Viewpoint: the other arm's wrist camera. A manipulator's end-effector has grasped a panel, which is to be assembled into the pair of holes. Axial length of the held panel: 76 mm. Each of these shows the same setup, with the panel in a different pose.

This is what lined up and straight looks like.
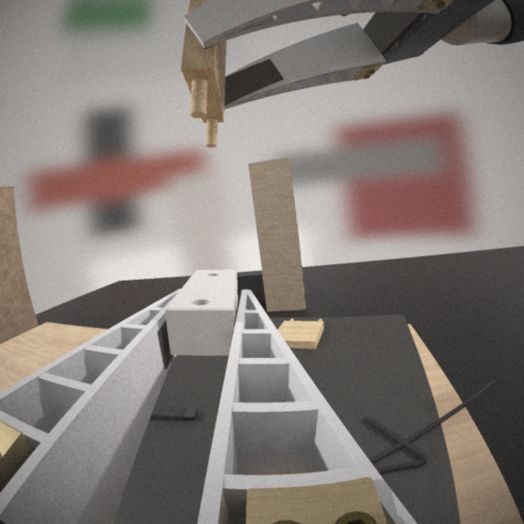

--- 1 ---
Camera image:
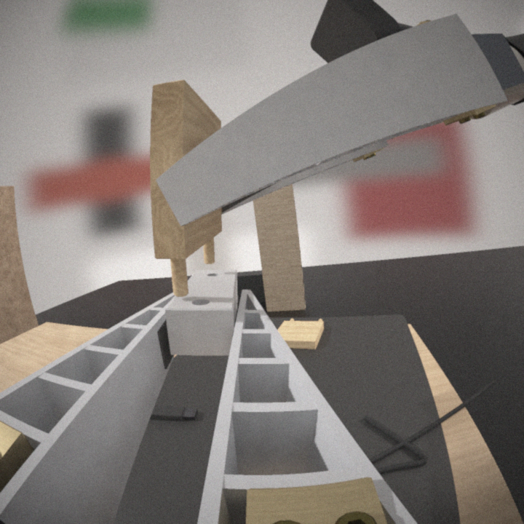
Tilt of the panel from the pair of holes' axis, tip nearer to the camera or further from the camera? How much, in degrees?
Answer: further, 5°
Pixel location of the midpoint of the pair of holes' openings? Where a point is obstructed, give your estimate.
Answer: (208, 286)
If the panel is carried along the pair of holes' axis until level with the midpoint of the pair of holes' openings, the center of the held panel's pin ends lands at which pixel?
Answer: (198, 283)
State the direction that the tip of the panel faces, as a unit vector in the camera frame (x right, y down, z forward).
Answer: [0.00, 0.97, 0.26]
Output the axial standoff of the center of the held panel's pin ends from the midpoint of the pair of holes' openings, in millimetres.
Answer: 4 mm

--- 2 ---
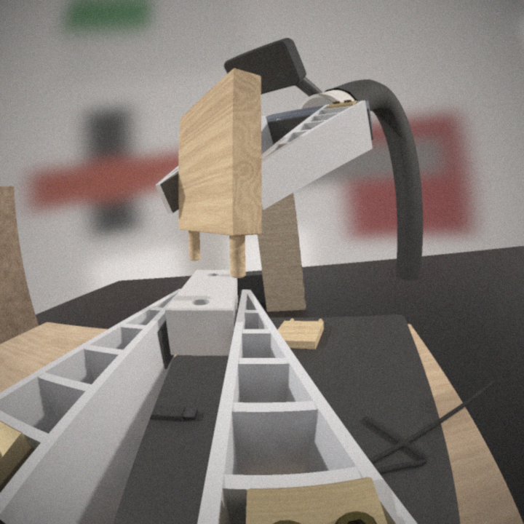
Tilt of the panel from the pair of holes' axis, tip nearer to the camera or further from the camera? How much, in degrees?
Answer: 0°
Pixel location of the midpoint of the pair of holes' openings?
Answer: (208, 286)
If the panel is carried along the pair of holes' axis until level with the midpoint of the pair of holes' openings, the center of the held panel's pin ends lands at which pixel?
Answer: (213, 284)
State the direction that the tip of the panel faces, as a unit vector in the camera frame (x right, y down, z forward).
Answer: [0.00, 0.99, 0.17]
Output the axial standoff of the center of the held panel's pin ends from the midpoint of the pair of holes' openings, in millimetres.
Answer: 8 mm

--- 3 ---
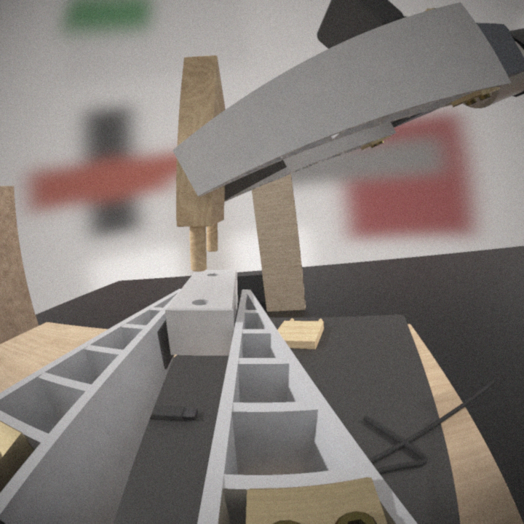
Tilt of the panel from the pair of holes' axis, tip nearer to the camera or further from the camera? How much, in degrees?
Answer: further, 1°
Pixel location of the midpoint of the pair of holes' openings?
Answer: (208, 286)
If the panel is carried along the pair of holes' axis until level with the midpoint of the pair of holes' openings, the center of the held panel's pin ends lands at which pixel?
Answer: (208, 286)
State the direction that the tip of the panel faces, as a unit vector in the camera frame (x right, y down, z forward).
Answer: [-0.01, 0.98, 0.18]
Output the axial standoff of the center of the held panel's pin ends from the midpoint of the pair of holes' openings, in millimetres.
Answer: 12 mm

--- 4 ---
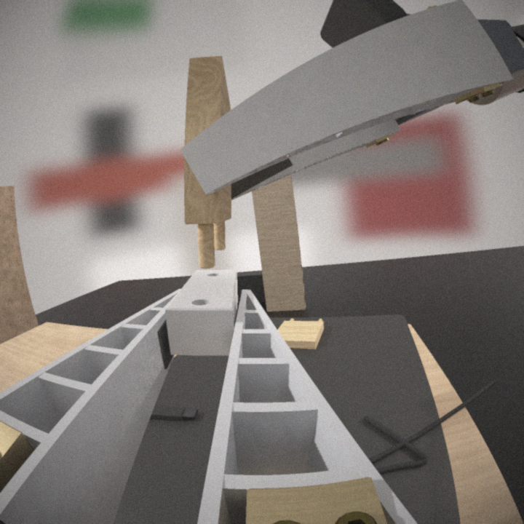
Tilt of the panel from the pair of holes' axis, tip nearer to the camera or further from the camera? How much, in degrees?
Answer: further, 1°
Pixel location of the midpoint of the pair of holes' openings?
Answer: (208, 286)
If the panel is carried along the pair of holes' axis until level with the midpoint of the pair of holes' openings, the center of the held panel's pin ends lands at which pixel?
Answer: (215, 285)
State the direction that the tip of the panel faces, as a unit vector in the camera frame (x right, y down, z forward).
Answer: [0.01, 0.98, 0.18]
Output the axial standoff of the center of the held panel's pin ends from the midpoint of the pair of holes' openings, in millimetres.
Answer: 13 mm

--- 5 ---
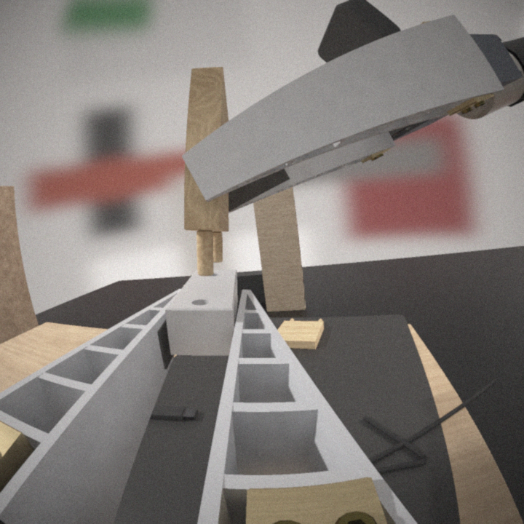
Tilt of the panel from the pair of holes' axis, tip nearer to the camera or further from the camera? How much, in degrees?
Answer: nearer, 4°
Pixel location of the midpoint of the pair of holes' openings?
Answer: (208, 286)
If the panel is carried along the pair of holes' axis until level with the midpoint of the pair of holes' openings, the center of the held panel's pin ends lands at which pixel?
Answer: (213, 286)
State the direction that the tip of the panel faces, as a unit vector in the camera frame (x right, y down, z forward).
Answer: [0.01, 1.00, 0.10]
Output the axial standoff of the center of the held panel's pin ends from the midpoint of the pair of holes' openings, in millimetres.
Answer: 8 mm

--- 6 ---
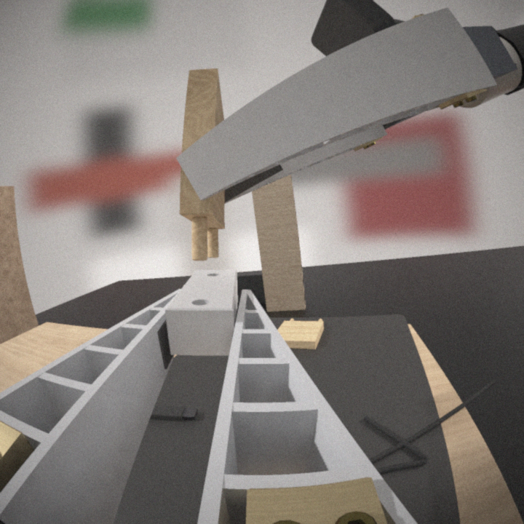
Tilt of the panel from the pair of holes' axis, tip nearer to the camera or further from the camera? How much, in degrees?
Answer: nearer, 8°
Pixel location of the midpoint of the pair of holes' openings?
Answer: (208, 286)
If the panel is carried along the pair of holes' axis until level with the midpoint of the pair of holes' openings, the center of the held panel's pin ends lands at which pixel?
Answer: (208, 284)
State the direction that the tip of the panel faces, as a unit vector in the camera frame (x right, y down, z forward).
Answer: [0.01, 1.00, 0.03]
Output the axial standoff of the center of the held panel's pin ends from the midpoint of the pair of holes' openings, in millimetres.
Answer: 12 mm
